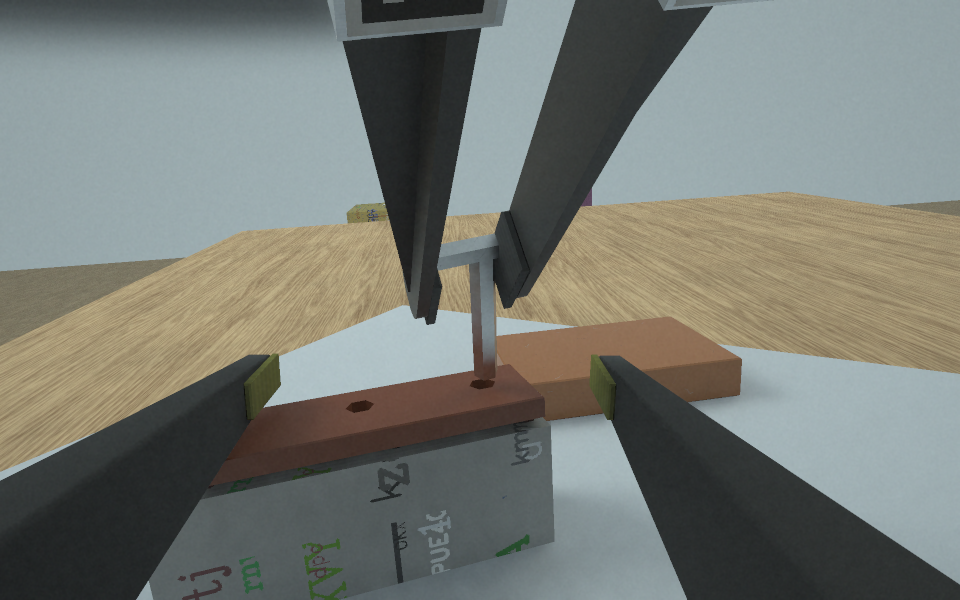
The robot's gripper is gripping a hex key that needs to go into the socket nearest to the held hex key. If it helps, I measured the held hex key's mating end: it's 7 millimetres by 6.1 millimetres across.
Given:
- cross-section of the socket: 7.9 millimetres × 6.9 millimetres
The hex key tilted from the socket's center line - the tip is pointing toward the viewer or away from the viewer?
away

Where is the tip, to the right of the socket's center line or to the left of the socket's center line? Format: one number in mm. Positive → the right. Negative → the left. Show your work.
Tip at (485, 373), socket at (482, 383)
Gap along the axis ≈ 3.7 mm
Pushed straight in, it lands at (486, 385)
Its miss has a component of 4.3 px to the right
Scale that way ≈ 3.45 px/mm
Offset = 4.3 / 3.45 = 1.2 mm
=> 1.2

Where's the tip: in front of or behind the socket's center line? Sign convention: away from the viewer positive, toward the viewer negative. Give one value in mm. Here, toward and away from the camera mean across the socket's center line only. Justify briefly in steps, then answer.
Tip at (485, 373), socket at (482, 383)
Gap along the axis ≈ 3.7 mm
Pushed straight in, it lands at (486, 385)
Its miss has a component of 2.0 px toward the viewer
Scale that way ≈ 1.39 px/mm
Offset = 2.0 / 1.39 = 1.4 mm
=> -1.4

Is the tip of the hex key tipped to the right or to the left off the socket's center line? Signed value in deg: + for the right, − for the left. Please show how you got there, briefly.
Tip at (485, 373)
30 mm back along its center line: (482, 286)
If it were straight, that would be at (479, 271)
The difference has a component of 2.3 px to the right
At about 3.75 px/mm, that's 2.3 / 3.75 = 0.6 mm
Its rear end leans asin(0.6 / 30) = 1° that way, so its tip points to the left
=> -1
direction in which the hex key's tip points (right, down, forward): [0.04, 0.83, 0.56]
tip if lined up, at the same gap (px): (481, 372)
